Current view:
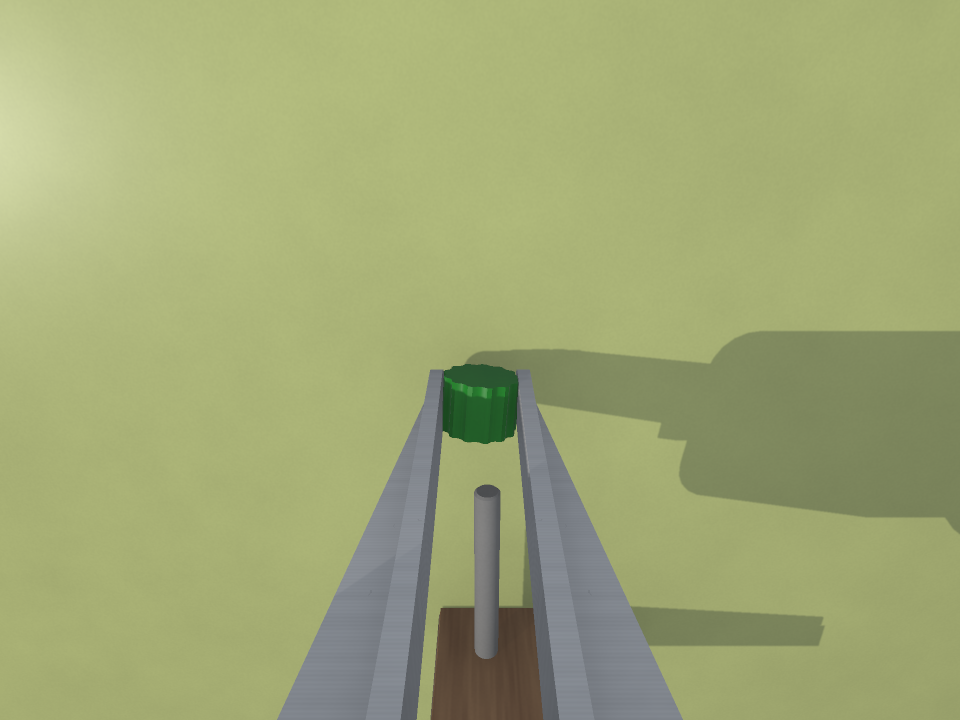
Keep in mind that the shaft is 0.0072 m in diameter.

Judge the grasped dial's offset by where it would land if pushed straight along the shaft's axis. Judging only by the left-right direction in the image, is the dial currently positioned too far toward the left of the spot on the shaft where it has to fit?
Yes

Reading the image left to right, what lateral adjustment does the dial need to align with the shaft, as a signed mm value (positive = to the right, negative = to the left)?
+2.4 mm

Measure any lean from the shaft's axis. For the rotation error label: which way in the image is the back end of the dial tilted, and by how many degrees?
Right, 4.0°

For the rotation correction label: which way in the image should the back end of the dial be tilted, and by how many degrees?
Left, 4.0°

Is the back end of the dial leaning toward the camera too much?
No

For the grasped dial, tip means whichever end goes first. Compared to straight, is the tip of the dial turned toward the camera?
Yes
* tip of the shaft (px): (487, 490)
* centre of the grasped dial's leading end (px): (478, 427)
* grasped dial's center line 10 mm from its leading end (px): (481, 390)
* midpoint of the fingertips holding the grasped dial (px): (479, 382)
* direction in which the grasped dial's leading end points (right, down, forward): [-0.07, 0.96, 0.28]
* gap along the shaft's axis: 19.2 mm
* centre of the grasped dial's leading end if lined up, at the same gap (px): (487, 428)
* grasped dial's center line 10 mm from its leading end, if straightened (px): (478, 392)
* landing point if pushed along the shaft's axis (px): (478, 490)
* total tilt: 7.6°
